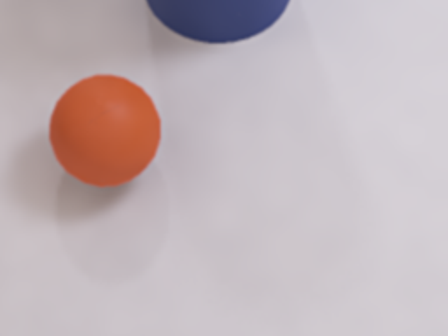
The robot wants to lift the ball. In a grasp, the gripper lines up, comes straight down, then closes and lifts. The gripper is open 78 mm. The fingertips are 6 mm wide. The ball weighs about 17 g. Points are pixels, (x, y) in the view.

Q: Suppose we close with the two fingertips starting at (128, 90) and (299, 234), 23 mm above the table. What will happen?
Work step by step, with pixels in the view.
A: Way in: a finger hits the ball at (120, 80).
Answer: A finger hits the ball on the way in.
